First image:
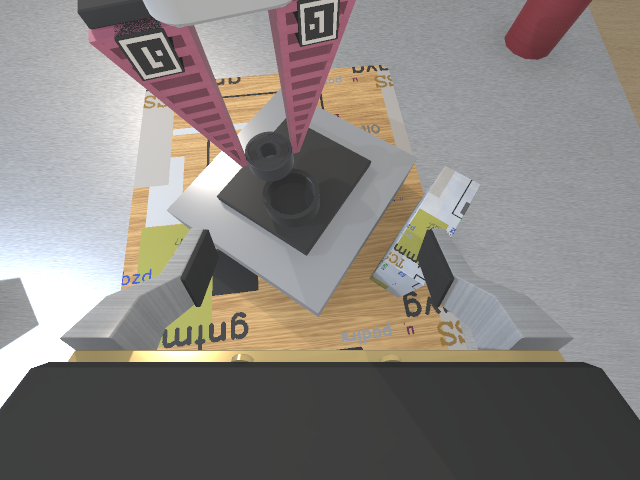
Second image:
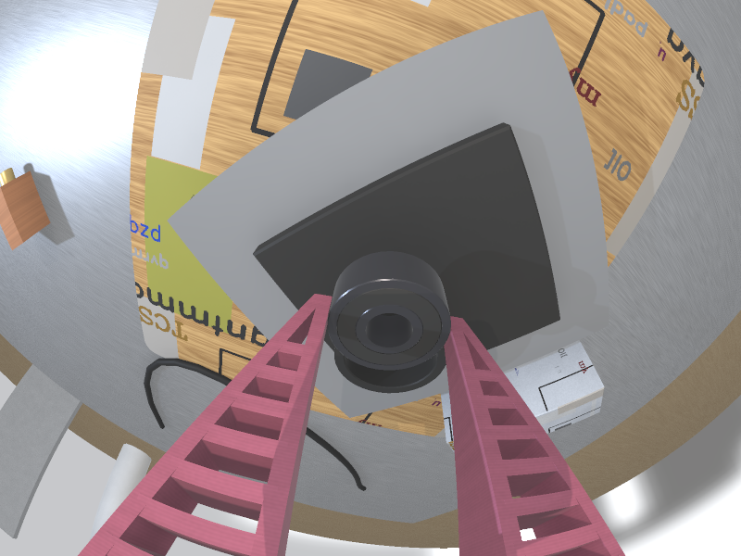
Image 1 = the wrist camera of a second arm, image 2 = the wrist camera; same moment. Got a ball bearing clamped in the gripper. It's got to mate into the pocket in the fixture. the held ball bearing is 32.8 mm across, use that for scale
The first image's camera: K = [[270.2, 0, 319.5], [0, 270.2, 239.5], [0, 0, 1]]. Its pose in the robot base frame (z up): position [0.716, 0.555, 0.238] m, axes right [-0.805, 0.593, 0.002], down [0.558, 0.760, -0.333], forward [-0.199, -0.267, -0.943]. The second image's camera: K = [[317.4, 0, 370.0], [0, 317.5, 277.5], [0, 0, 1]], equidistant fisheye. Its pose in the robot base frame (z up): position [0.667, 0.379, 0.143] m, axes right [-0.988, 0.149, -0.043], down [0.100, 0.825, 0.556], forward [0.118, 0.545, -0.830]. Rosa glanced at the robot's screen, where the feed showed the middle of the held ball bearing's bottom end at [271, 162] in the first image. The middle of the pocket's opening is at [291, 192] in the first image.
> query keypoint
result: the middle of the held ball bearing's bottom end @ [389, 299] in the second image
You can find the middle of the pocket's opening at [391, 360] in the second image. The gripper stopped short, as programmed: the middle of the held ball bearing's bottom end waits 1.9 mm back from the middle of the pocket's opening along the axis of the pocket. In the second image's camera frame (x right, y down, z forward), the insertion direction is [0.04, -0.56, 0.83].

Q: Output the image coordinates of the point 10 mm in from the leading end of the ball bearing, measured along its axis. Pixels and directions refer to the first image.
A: [269, 153]

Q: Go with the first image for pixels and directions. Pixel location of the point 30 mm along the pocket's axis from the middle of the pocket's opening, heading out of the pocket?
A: [286, 168]

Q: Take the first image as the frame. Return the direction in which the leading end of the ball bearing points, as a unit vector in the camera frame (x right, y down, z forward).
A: [0.00, 0.33, 0.94]

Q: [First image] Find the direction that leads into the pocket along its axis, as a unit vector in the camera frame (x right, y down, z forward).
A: [0.00, 0.33, 0.94]

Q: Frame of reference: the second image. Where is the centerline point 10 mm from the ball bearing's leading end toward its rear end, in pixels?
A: [389, 322]

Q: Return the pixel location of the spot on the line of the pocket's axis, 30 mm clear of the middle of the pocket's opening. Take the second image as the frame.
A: [391, 434]

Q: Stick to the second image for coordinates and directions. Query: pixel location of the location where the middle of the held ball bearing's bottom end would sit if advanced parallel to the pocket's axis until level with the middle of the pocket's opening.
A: [389, 296]

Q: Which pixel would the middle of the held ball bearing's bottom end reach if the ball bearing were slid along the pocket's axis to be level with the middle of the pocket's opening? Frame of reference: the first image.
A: [272, 163]

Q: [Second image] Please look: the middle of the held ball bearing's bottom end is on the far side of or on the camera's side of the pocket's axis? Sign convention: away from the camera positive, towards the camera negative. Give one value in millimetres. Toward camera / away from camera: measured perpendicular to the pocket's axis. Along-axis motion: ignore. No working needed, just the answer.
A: -29.0

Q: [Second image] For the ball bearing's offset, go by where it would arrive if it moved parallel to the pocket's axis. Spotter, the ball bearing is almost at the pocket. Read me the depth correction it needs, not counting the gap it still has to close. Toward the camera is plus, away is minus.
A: -29.0 mm

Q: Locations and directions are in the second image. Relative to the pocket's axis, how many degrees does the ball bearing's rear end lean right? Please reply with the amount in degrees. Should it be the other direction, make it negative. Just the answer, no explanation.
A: 0

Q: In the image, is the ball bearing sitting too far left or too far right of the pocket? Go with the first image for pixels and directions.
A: Left

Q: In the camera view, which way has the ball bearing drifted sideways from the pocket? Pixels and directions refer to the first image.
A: To the left
